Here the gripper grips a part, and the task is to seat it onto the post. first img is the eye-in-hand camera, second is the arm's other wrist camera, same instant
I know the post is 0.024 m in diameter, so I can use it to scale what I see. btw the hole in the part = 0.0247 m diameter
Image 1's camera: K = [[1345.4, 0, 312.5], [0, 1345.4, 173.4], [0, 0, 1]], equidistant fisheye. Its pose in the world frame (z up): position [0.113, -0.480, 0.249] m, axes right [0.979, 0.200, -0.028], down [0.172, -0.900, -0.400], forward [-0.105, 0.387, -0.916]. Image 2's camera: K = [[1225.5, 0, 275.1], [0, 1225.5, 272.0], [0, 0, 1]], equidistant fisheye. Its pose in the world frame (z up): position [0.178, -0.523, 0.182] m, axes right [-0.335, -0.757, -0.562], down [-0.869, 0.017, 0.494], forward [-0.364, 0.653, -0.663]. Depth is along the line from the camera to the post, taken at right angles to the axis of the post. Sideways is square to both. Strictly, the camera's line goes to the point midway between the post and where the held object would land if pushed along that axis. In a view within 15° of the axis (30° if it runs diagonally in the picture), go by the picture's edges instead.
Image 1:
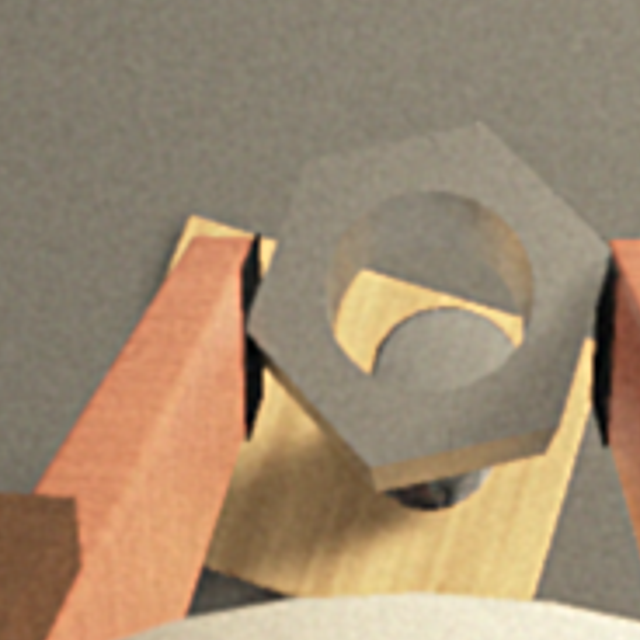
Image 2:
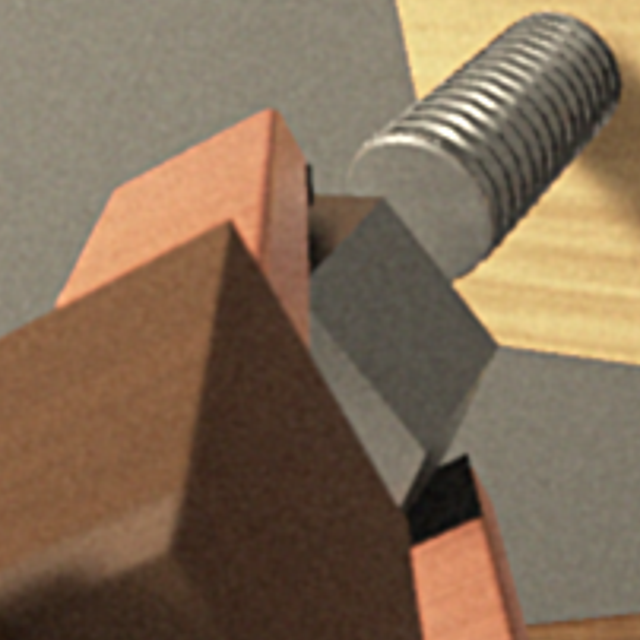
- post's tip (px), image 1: (448, 378)
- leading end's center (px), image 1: (429, 333)
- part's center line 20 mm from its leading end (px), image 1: (429, 290)
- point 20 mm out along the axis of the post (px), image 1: (458, 340)
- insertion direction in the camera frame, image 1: [0.03, 0.40, 0.92]
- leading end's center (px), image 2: (340, 325)
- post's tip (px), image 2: (414, 213)
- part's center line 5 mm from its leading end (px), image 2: (320, 348)
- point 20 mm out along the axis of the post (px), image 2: (338, 285)
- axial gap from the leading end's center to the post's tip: 23 mm
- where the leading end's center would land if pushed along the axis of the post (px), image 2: (427, 239)
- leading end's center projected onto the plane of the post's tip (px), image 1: (420, 378)

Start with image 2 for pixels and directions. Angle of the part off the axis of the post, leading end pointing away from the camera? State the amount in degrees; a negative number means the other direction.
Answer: 0.8

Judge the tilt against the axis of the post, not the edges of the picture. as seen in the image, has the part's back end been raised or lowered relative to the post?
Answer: it's been lowered.

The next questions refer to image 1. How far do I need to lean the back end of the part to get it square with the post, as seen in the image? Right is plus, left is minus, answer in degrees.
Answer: 2.3°

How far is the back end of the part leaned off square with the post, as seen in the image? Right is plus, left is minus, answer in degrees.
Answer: -2.3°
